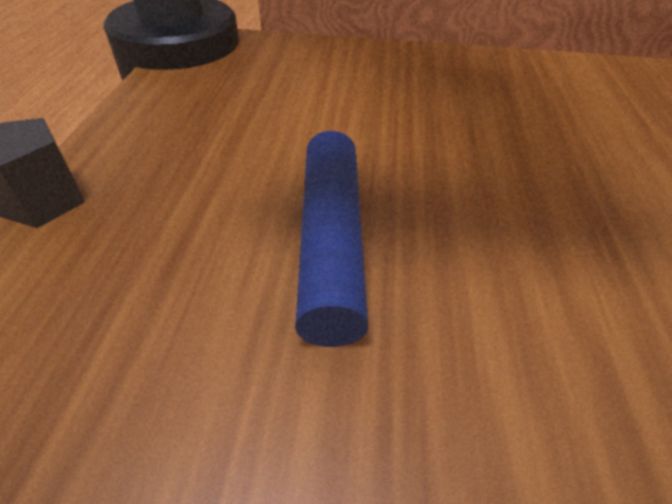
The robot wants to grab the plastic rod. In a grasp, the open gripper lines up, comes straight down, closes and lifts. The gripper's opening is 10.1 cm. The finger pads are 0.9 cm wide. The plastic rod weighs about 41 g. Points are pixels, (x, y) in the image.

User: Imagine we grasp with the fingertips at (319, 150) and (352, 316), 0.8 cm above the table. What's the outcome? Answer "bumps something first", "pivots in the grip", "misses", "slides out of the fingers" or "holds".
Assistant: bumps something first
